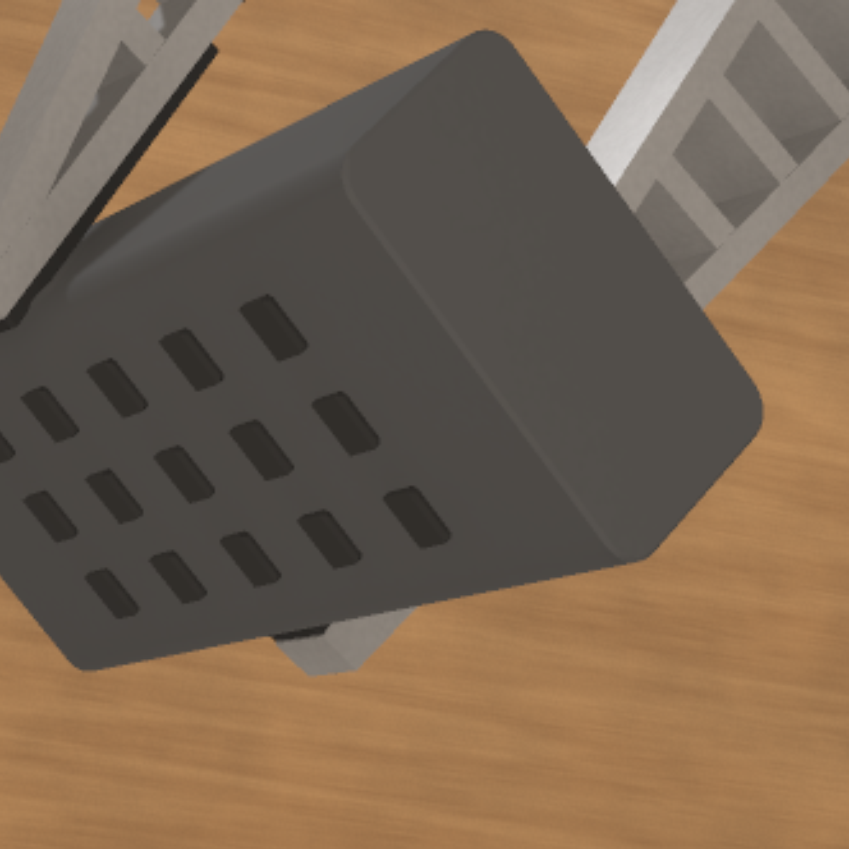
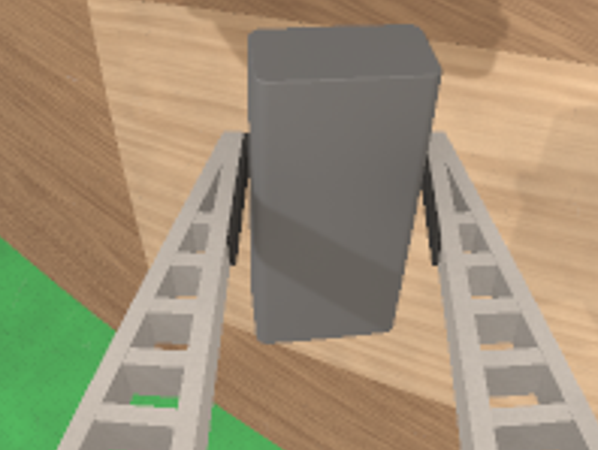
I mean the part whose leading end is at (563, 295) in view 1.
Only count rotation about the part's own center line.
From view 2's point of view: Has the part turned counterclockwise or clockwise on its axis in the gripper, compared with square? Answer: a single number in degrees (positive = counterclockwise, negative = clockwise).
9
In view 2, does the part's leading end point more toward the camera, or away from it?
Away
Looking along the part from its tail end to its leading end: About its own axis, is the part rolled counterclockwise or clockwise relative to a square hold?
Counterclockwise
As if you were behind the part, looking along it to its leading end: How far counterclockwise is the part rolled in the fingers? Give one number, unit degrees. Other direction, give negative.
9
